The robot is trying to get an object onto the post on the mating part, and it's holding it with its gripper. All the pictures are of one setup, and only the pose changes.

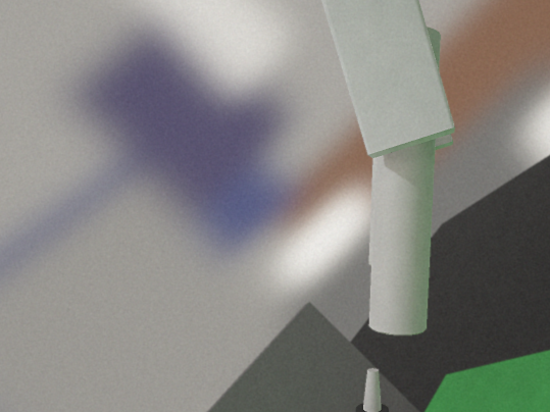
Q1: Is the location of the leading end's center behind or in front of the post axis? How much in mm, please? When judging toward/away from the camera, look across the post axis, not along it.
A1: In front, 1 mm
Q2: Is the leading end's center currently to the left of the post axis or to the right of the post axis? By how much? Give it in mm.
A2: Right, 5 mm
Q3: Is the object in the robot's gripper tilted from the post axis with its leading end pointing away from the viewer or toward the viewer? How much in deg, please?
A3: Away, 1°
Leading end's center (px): (397, 327)
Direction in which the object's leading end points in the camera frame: [-0.04, 1.00, 0.08]

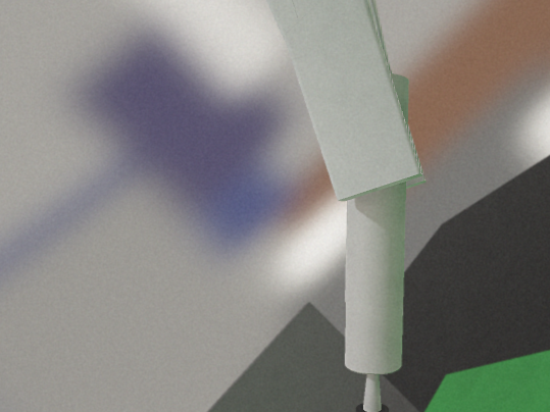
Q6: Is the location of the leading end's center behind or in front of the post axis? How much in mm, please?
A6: 0 mm
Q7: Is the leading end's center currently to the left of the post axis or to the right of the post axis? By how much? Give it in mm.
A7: 0 mm
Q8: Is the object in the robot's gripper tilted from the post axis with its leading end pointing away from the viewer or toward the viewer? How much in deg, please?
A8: 0°
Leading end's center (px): (373, 365)
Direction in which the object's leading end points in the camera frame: [-0.02, 1.00, 0.06]

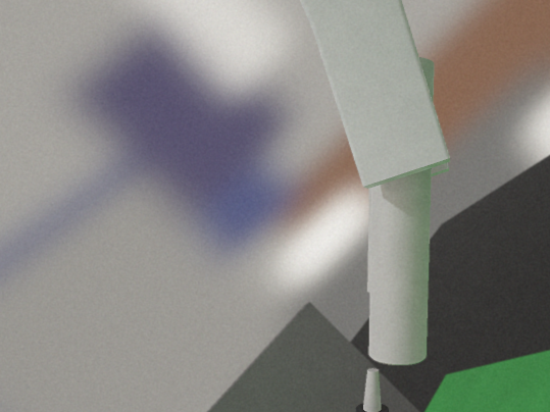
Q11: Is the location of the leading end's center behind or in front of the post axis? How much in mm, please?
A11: In front, 1 mm
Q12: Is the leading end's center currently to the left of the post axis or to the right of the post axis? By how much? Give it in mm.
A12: Right, 5 mm
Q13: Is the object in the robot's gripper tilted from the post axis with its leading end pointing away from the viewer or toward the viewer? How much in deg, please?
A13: Away, 2°
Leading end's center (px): (397, 355)
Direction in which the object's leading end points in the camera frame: [-0.02, 1.00, 0.09]

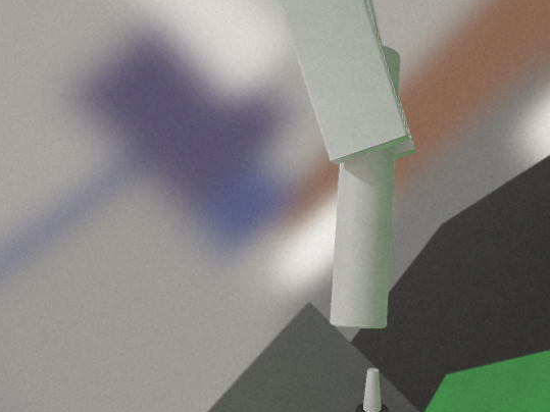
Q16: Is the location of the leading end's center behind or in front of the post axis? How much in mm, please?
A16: Behind, 1 mm
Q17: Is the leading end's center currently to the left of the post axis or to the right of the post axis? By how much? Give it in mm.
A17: Left, 3 mm
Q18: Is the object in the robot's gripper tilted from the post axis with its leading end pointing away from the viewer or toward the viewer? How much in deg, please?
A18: Toward, 9°
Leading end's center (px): (358, 325)
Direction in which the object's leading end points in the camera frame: [-0.06, 0.99, -0.10]

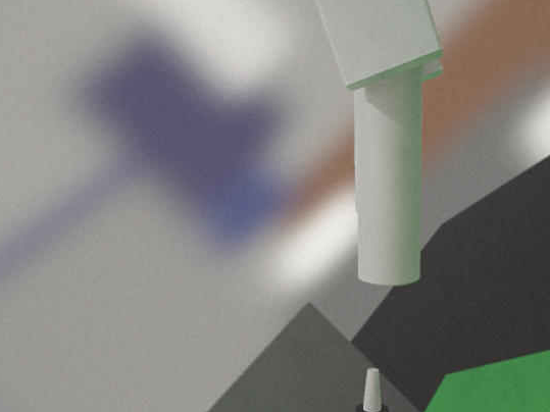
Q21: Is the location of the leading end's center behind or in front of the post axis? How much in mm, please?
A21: In front, 7 mm
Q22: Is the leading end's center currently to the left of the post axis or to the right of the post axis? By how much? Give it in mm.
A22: Right, 3 mm
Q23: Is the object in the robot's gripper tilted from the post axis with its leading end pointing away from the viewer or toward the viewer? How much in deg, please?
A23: Away, 7°
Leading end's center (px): (389, 277)
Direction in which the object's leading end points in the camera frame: [0.01, 0.98, 0.18]

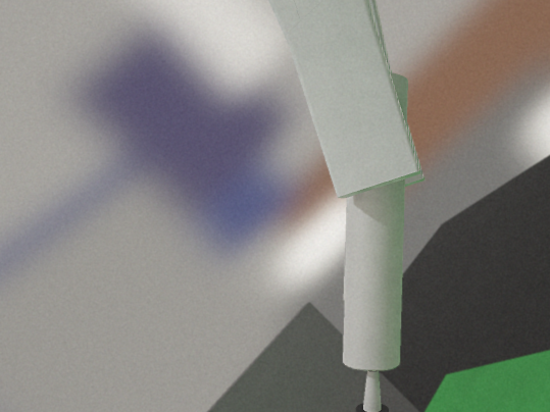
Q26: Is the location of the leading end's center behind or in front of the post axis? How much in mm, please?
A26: In front, 1 mm
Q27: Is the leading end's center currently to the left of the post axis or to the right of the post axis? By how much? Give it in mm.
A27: 0 mm
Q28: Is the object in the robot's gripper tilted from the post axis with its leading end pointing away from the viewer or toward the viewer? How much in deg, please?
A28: Toward, 3°
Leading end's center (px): (371, 363)
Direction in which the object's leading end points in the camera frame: [-0.03, 1.00, 0.01]

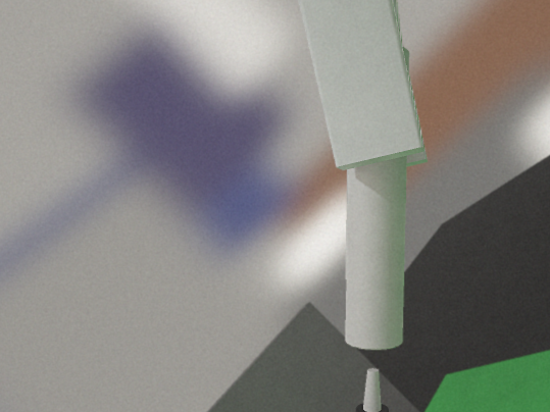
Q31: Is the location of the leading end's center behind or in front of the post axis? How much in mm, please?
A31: In front, 1 mm
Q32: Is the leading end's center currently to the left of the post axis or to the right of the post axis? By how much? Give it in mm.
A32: 0 mm
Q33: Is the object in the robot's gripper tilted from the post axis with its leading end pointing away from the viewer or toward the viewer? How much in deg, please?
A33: 0°
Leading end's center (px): (373, 341)
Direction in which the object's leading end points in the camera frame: [-0.02, 1.00, 0.06]

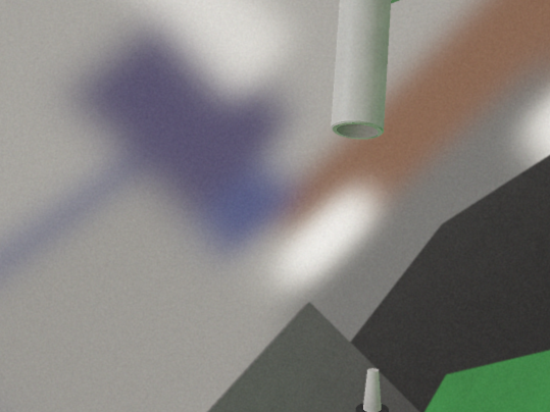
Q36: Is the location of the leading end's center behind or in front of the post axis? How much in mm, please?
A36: Behind, 9 mm
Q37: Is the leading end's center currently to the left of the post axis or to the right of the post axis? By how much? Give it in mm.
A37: Left, 4 mm
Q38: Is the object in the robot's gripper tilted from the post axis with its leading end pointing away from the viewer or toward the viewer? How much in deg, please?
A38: Toward, 9°
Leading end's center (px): (357, 131)
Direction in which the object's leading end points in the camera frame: [-0.06, 0.99, -0.11]
